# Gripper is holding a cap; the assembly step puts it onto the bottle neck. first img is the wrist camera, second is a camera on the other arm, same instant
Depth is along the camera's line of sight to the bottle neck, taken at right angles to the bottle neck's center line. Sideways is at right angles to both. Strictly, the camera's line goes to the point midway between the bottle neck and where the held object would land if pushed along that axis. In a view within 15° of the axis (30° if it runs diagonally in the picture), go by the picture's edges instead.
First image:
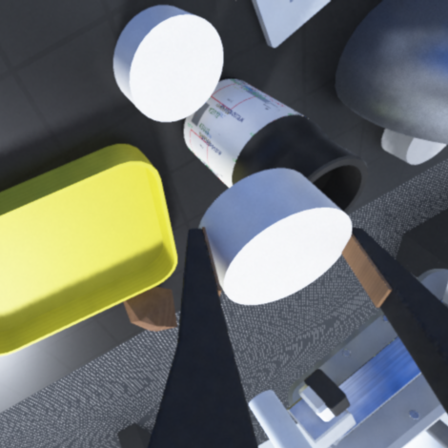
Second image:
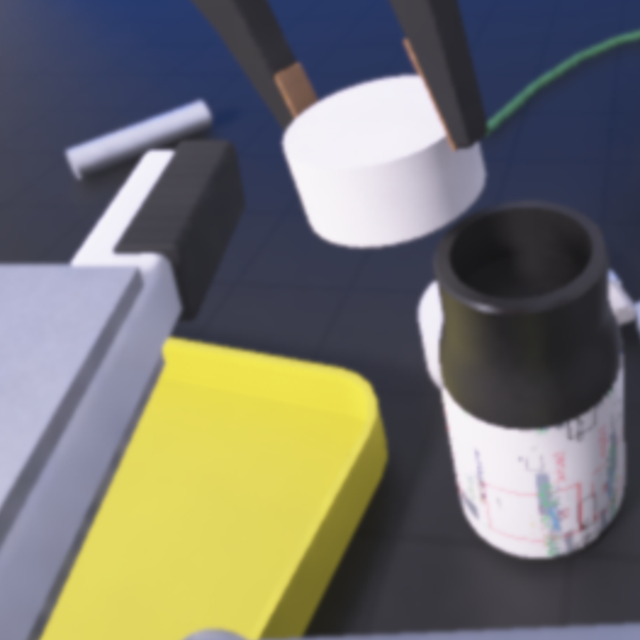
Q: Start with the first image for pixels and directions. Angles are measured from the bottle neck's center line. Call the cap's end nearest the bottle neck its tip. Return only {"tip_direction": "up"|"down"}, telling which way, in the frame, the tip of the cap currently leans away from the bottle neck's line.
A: {"tip_direction": "up"}
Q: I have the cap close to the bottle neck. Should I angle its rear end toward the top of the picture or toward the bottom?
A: Top
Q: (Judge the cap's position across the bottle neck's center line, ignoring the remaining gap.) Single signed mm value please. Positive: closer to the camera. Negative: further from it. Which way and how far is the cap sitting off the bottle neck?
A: 34.6
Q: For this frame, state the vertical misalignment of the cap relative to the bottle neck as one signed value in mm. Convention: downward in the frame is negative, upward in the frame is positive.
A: -25.5 mm
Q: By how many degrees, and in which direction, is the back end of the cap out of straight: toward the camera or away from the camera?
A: 2°, toward the camera
